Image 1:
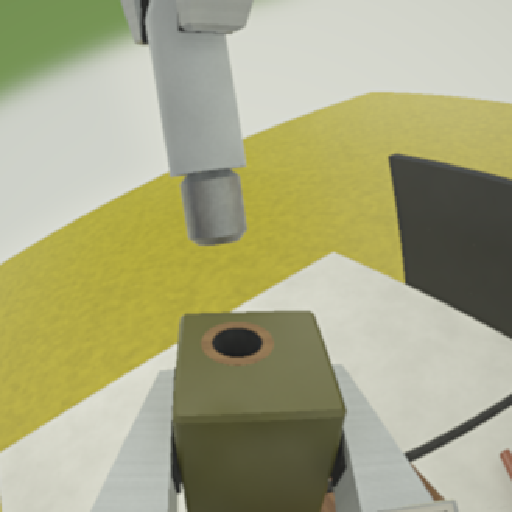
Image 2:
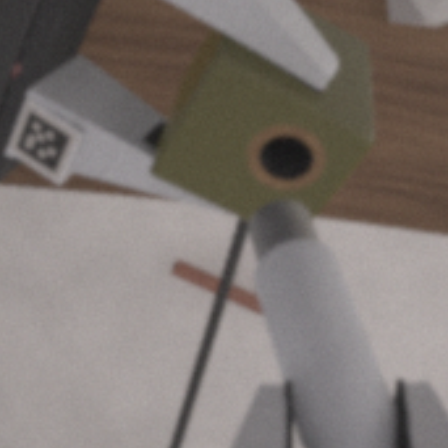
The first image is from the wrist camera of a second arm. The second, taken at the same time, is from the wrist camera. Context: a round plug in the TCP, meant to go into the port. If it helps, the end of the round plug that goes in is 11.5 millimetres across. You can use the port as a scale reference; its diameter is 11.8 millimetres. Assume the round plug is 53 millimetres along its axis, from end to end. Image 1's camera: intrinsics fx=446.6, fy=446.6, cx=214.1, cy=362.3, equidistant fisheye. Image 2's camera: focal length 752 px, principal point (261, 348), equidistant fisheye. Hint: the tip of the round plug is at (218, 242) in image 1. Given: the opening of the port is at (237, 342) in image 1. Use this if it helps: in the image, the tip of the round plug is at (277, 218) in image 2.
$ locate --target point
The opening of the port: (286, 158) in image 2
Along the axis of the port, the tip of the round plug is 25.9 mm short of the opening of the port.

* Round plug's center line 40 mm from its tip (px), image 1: (187, 43)
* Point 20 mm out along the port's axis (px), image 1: (237, 263)
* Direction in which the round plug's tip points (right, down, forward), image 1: [0.15, 0.91, 0.39]
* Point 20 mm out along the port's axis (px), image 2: (279, 216)
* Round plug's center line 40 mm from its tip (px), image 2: (337, 394)
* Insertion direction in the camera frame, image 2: [0.09, -0.75, 0.66]
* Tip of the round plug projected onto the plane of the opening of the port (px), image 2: (286, 142)
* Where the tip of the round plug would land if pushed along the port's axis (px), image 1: (222, 348)
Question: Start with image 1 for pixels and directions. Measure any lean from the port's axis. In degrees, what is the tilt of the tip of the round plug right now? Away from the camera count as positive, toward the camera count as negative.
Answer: -16°
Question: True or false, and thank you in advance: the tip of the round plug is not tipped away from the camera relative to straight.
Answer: True
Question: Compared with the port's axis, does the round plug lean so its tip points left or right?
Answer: Right
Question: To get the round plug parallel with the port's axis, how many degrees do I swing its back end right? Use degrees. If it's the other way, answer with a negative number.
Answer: 7
